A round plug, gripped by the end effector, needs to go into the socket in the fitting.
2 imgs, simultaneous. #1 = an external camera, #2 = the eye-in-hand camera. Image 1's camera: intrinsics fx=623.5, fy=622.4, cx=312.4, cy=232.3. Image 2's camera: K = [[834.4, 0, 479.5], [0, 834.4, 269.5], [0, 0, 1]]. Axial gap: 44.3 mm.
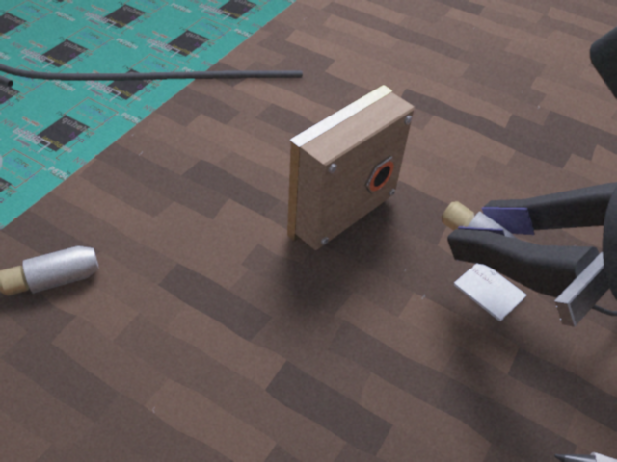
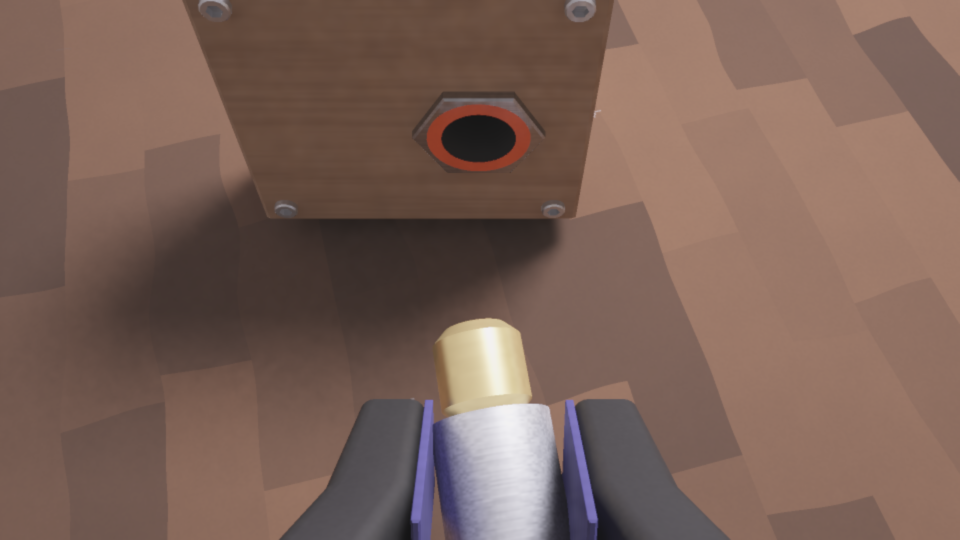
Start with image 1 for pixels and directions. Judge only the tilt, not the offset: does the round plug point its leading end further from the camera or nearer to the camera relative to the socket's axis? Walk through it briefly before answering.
Leading end at [446, 209]
10 mm back along its center line: [462, 221]
If it were straight, that would be at [461, 220]
The difference has a component of 1.3 px further from the camera
At about 0.54 px/mm, that's 1.3 / 0.54 = 2.4 mm
Its back end leans asin(2.4 / 10) = 14° that way, so its leading end points nearer to the camera
Final answer: nearer
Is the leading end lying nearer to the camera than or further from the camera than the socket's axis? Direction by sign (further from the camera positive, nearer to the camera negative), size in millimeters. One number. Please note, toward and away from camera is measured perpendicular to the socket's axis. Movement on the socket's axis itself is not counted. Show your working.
Image 1: leading end at [446, 209], socket at [381, 176]
Image 2: leading end at [474, 328], socket at [478, 139]
Let g be the gap along the axis, d the offset away from image 1's camera, and s the offset downward in image 1
s ≈ -5.5 mm
In image 1 it looks 37.5 mm out along the axis: 0.91 g + 0.41 d = 37.5
In image 2 it looks -0.6 mm across the axis (right is positive): 0.66 d - 0.75 s = -0.6
Solving: g = 44.4 mm, d = -7.2 mm
Final answer: -7.2
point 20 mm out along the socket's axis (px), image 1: [408, 195]
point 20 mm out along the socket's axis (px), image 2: [478, 228]
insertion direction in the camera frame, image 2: [0.00, -0.86, 0.50]
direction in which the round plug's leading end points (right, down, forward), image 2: [-0.16, -0.93, 0.34]
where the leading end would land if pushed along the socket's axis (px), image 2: [475, 107]
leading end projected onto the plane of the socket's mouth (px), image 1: [383, 165]
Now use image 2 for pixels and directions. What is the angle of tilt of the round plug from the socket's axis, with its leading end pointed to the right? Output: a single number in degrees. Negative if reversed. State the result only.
-9
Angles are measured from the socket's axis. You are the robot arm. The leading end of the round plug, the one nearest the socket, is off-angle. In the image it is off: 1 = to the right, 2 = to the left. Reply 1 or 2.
2
